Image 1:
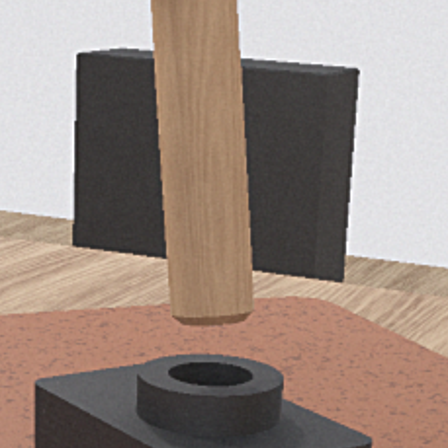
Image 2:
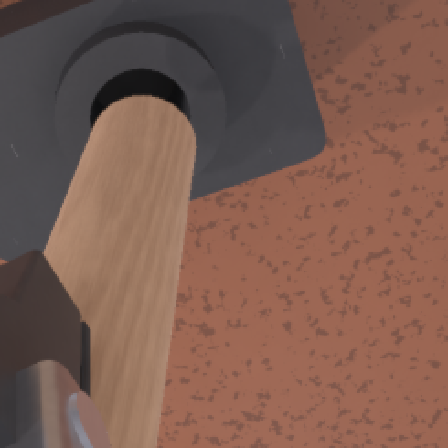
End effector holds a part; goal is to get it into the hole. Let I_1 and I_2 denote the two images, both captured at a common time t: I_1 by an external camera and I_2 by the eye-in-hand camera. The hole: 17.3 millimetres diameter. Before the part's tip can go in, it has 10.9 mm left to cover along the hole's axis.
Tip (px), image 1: [213, 321]
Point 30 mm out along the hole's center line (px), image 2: [151, 186]
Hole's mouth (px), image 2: [140, 118]
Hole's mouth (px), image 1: [210, 373]
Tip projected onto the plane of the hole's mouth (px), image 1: [210, 374]

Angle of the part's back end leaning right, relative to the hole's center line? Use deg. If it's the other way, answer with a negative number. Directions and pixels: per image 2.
-10

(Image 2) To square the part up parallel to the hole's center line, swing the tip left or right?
Left
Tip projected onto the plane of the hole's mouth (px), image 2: [140, 118]
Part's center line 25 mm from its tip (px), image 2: [125, 214]
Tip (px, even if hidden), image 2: [144, 140]
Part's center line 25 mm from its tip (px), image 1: [205, 196]

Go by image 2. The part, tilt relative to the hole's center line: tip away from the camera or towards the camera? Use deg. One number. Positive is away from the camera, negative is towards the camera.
-2

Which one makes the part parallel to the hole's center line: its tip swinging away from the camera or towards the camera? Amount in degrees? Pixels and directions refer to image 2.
Away, 2°
